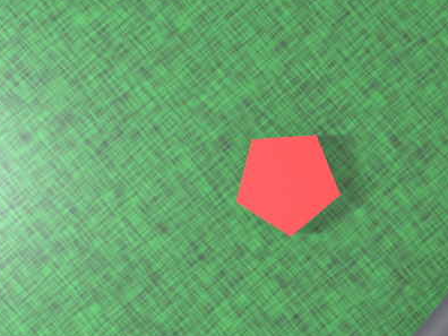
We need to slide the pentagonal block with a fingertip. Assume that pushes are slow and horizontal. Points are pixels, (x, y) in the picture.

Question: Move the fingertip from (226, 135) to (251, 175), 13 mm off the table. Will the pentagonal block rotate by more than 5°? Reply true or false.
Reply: true
